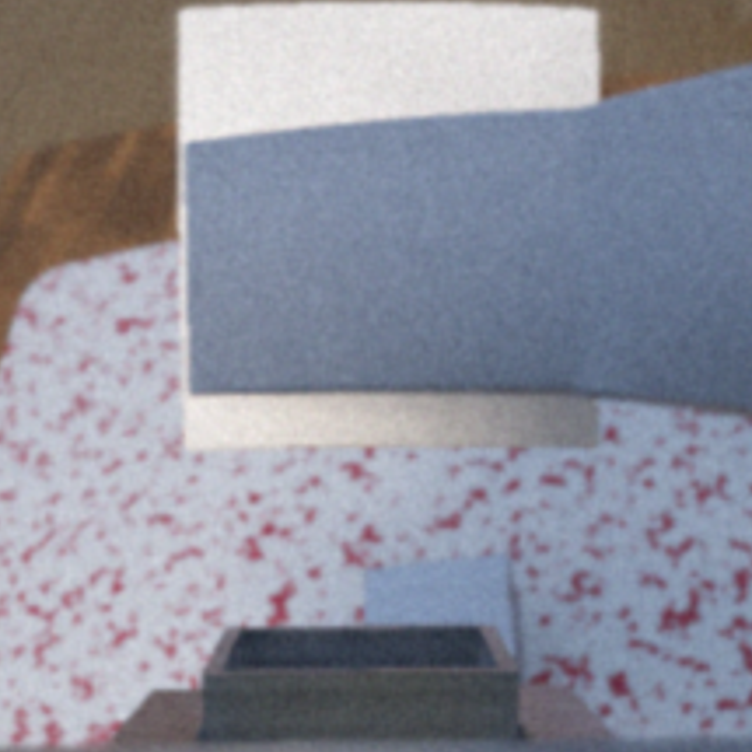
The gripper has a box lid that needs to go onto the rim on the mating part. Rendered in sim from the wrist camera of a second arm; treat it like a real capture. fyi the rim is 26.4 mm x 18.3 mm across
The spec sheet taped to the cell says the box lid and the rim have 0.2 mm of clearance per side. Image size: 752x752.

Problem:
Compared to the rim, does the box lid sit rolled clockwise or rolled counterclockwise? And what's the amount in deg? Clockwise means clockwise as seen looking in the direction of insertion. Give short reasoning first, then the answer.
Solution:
Across its leading end, its midline runs from [205, 443] to [571, 440]
Matched to the rim, that would run from [205, 443] to [571, 440]
So it's rolled about 0°
Answer: 0°
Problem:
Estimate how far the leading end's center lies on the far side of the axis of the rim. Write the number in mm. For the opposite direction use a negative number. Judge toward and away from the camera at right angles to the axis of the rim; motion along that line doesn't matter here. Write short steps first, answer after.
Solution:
Leading end at [389, 439], rim at [360, 646]
Gap along the axis ≈ 18.7 mm
Pushed straight on, it lands at [390, 657]
Its miss has a component of 11.1 px closer to the camera
Scale that way ≈ 2.68 px/mm
Offset = 11.1 / 2.68 = 4.1 mm
Answer: -4.1
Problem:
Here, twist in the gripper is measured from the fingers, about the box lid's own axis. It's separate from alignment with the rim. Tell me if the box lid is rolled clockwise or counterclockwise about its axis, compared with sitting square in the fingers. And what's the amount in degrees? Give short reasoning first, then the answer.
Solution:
Across its leading end, its midline runs from [205, 443] to [571, 440]
Square in the fingers, that would run from [220, 439] to [573, 443]
So it's rolled about 17° counterclockwise
Answer: counterclockwise, 17°
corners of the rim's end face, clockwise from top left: [225, 627], [494, 623], [520, 670], [200, 674]
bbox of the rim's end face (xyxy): [200, 623, 520, 674]
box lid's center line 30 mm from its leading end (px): [386, 88]
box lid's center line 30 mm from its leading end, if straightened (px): [386, 88]
